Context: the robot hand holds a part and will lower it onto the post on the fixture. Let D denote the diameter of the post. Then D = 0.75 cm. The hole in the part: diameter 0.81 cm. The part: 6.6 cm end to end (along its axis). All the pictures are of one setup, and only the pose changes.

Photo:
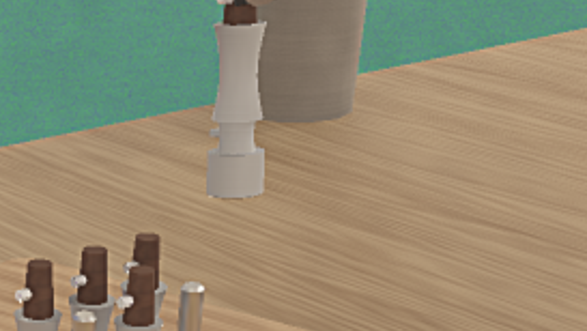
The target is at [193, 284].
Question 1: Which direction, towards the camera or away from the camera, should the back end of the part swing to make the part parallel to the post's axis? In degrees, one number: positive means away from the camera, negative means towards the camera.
-6
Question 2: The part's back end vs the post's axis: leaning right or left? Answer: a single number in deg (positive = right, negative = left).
-4

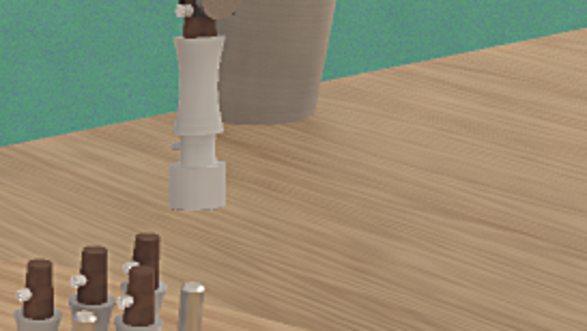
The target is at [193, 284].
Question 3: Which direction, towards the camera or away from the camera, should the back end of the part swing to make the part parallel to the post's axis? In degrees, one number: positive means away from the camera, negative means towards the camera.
-8
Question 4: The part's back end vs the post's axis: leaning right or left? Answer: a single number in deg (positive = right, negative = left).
-4
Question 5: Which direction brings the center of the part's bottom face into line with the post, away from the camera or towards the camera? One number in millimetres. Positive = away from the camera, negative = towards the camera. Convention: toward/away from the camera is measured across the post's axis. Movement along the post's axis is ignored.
3

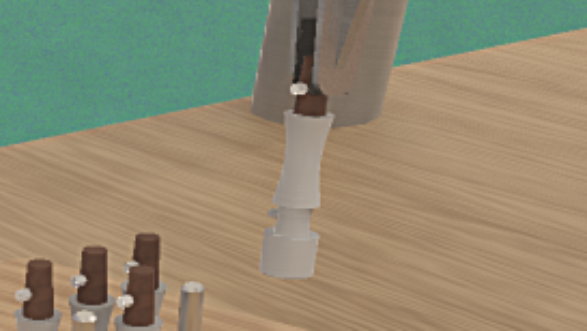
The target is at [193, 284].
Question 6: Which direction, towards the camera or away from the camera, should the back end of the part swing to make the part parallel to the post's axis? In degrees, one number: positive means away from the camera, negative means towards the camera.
-6
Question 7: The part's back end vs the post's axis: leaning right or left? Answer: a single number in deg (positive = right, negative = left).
2
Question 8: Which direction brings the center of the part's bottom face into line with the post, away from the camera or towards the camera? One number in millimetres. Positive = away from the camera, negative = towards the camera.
-14

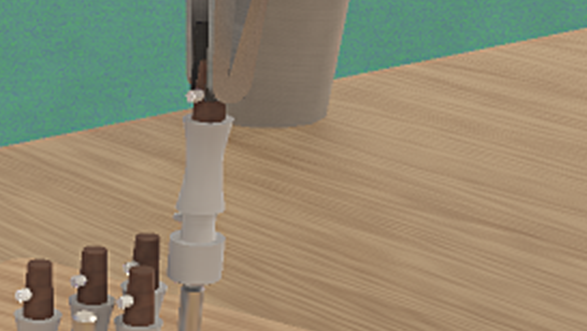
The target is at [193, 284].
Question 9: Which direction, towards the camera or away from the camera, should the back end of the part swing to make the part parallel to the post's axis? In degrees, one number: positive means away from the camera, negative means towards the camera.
0
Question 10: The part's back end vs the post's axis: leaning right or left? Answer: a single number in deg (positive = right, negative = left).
0
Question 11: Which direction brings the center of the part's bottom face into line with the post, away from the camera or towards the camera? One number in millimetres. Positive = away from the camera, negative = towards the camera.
0

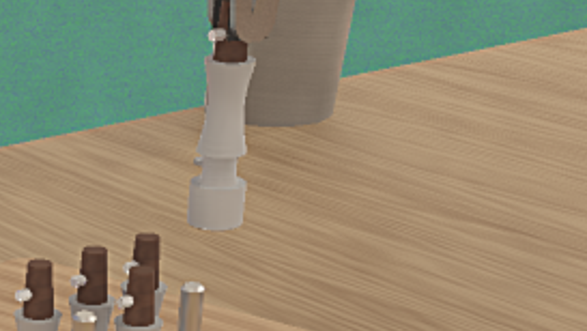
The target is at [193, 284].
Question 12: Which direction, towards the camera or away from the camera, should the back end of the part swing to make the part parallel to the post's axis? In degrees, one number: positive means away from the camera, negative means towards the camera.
0
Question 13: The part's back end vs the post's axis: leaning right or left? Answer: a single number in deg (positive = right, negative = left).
0
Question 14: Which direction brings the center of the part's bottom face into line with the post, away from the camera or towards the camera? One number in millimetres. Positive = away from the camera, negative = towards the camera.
-3

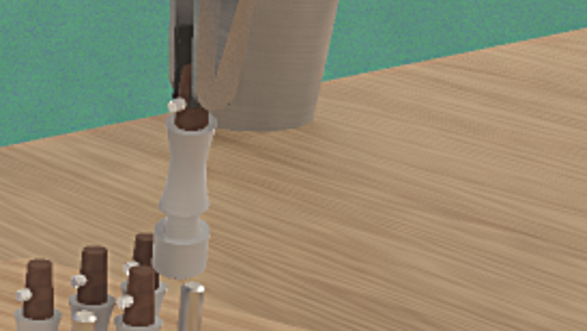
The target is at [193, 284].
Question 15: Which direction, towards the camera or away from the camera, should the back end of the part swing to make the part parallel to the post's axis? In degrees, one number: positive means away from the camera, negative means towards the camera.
15
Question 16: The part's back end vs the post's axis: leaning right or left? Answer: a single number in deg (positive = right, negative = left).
0
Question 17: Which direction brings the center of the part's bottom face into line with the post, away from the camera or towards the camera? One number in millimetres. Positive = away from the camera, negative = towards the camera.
-2

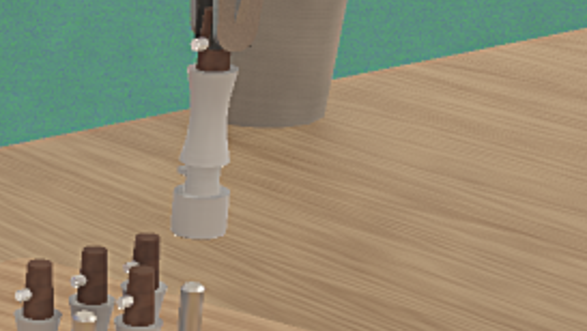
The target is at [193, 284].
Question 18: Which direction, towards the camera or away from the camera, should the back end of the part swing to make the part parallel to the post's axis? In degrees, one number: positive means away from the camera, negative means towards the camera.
0
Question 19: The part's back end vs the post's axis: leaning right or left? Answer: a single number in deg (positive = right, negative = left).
0
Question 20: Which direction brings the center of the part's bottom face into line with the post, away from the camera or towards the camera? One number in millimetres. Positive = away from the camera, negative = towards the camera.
0

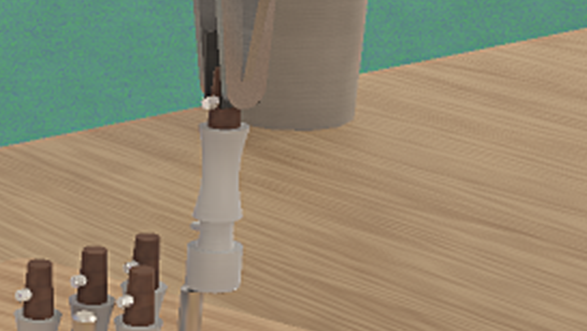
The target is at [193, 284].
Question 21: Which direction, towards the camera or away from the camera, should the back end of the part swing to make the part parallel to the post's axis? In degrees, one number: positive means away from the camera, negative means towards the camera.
-2
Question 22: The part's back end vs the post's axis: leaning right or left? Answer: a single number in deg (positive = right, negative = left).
-1
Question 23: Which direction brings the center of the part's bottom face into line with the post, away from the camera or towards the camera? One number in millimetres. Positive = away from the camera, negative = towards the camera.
1
